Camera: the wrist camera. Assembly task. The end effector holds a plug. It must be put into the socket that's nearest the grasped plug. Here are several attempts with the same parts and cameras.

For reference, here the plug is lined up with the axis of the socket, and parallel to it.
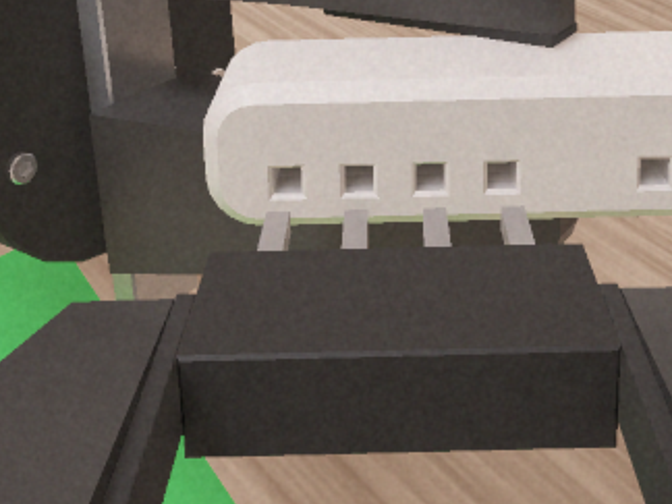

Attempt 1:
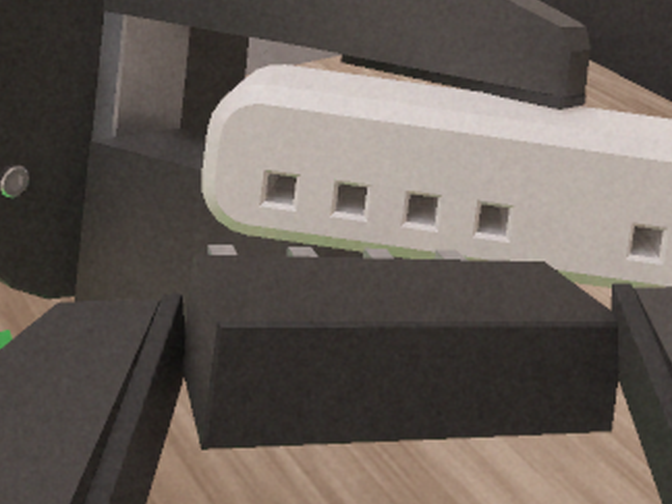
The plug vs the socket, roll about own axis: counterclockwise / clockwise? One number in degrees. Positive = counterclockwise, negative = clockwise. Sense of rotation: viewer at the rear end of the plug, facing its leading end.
0

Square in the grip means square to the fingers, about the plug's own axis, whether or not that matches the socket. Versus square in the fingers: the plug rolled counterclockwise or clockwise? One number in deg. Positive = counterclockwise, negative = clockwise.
-9

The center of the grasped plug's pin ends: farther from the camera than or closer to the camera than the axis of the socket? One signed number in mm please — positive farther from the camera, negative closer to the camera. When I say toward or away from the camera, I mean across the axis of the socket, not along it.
3.6

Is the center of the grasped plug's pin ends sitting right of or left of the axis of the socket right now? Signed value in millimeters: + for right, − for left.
-4.1

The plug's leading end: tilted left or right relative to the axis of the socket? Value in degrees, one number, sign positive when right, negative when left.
-20
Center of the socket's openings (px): (386, 205)
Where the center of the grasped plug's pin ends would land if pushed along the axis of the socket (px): (344, 229)

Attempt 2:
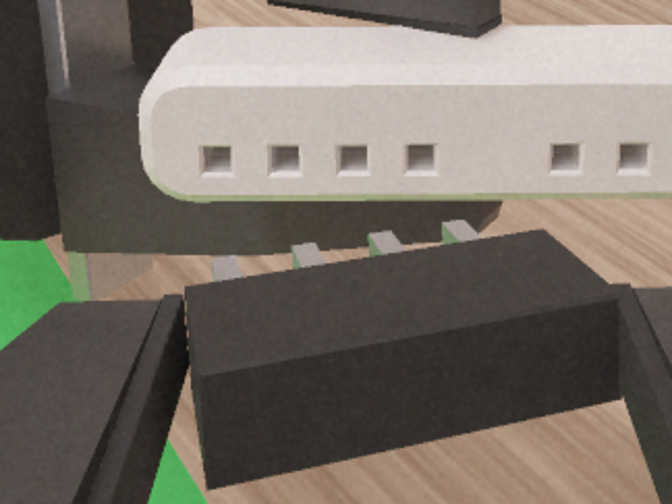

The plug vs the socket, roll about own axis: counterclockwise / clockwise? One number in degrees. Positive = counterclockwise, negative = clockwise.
1

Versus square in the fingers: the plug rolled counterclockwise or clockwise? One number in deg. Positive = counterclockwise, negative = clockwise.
1

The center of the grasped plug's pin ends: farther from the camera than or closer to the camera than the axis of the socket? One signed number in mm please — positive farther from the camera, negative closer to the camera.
1.8

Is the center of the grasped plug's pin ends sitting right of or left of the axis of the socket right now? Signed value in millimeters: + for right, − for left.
3.6

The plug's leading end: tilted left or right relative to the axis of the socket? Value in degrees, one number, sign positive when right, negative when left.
-15
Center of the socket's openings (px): (319, 160)
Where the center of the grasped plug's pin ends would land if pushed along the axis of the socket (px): (347, 177)

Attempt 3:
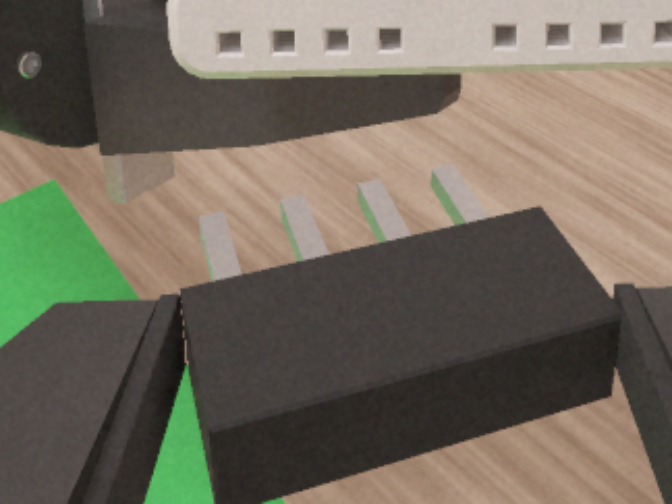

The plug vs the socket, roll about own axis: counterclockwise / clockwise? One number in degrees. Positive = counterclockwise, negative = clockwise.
0

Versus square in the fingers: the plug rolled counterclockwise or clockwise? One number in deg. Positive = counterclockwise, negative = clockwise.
-2

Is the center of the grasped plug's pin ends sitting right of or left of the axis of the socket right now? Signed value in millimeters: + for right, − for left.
5.6

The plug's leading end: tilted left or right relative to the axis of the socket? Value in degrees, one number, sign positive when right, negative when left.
-20
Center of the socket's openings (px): (310, 42)
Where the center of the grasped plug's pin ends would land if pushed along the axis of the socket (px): (348, 42)

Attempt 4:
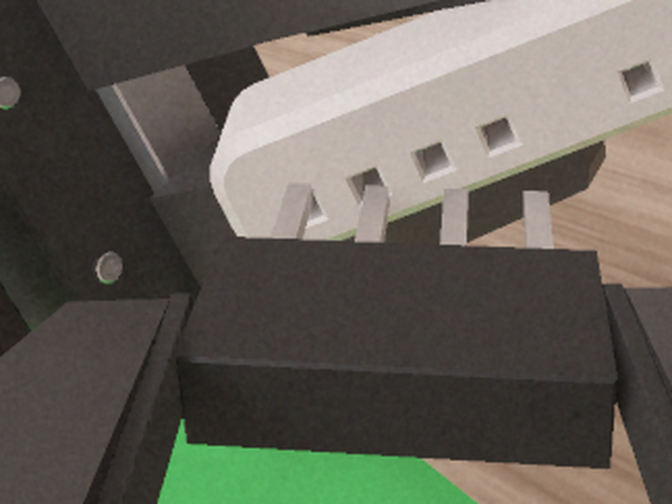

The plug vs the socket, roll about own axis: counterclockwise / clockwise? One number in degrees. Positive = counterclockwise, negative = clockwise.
-21

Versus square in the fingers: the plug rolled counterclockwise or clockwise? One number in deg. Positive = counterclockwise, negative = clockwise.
0

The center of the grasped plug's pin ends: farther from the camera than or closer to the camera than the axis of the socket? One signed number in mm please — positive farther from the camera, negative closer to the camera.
-3.4

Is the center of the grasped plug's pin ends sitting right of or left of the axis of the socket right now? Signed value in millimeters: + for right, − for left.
1.5

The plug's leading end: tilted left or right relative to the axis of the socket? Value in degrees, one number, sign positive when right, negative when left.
7
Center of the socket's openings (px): (400, 173)
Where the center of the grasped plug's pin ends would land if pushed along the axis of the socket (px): (412, 145)

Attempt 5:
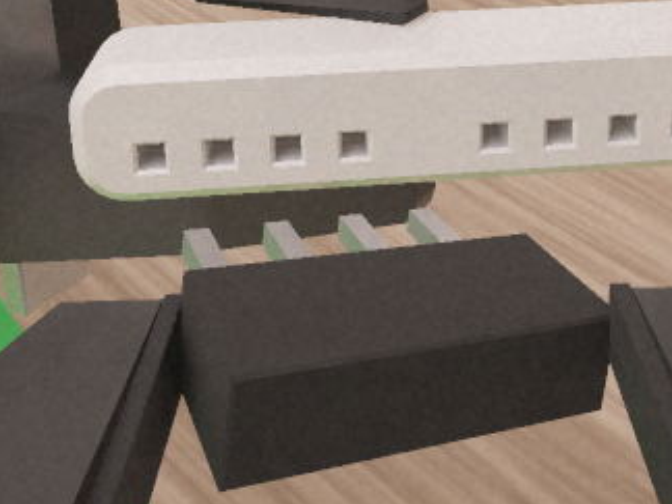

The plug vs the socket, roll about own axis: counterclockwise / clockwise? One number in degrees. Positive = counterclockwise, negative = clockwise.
-9

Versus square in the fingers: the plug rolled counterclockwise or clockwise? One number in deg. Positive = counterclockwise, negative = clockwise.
-9

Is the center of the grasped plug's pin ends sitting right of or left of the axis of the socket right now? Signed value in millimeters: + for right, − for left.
6.7

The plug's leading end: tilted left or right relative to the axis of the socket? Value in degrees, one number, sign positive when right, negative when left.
-20
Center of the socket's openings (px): (253, 152)
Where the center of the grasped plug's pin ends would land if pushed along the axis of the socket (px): (310, 150)

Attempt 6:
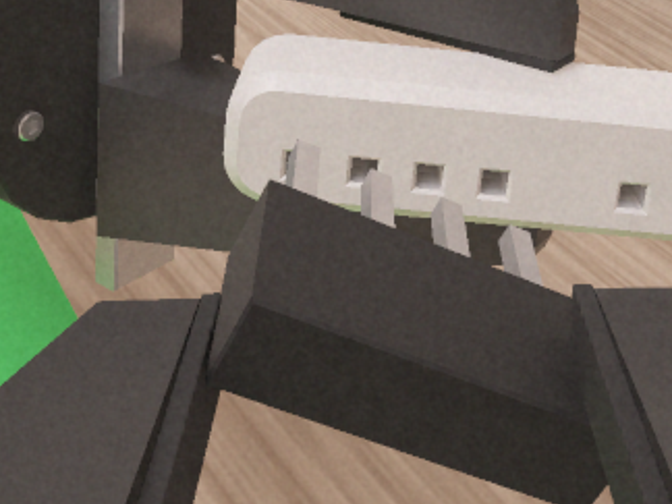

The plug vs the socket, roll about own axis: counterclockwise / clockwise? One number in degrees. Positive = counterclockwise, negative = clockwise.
-20

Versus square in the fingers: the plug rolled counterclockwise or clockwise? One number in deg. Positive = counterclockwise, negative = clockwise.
-28

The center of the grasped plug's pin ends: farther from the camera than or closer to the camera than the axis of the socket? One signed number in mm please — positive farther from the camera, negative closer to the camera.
-6.4

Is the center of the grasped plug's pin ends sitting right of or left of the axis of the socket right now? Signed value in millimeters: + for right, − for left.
1.5

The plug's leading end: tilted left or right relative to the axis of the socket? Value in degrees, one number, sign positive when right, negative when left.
-1
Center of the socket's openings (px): (396, 175)
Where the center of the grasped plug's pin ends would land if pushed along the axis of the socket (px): (407, 126)

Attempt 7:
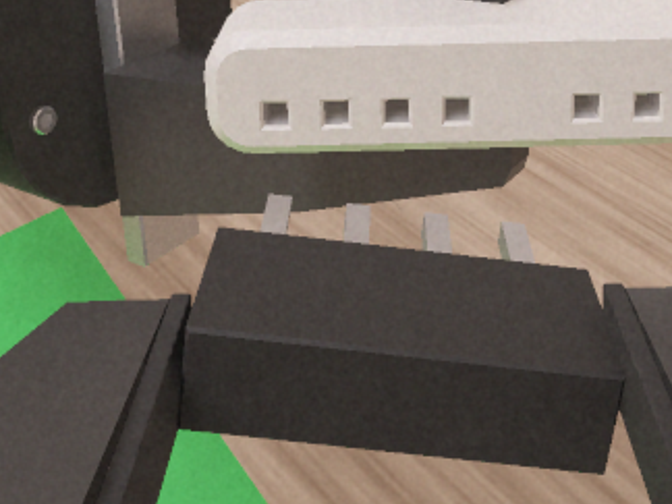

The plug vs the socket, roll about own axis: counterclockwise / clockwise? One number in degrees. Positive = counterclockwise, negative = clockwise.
-9

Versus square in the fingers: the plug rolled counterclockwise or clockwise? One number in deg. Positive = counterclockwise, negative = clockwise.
-9

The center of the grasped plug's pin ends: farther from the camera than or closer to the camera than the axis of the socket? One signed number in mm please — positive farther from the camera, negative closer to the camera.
-0.6

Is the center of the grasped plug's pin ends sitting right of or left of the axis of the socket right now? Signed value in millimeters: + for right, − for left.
3.5

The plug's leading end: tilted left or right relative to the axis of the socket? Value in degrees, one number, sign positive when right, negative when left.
0
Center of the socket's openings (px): (366, 113)
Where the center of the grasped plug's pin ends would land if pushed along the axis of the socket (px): (393, 109)
